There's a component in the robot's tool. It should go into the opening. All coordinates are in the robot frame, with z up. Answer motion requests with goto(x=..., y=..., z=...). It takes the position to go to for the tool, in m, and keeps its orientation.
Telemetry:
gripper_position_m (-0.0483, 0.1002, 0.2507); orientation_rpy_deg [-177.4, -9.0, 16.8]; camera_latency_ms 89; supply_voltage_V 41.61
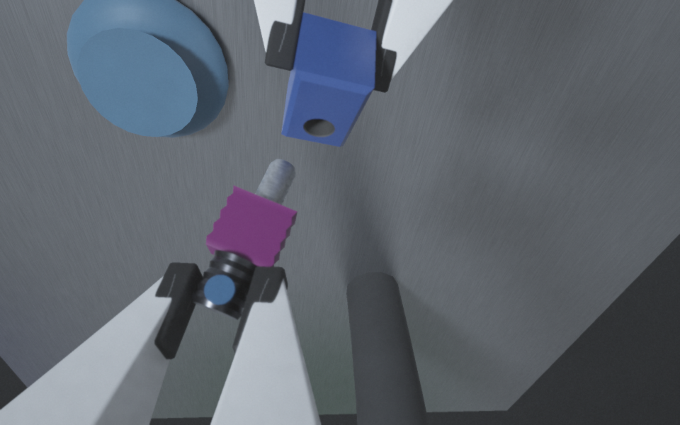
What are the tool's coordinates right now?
(-0.0483, 0.1002, 0.2507)
